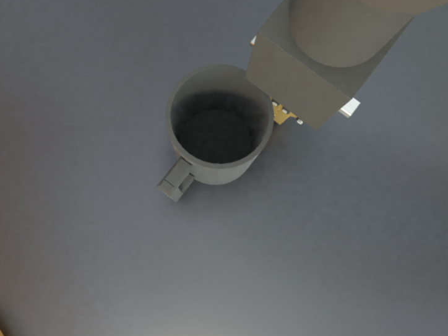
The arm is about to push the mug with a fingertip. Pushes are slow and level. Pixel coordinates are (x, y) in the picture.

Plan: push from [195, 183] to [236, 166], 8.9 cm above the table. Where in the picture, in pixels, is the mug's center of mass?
[212, 140]

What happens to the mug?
It slides, and turns counterclockwise by about 30° (seen from above).
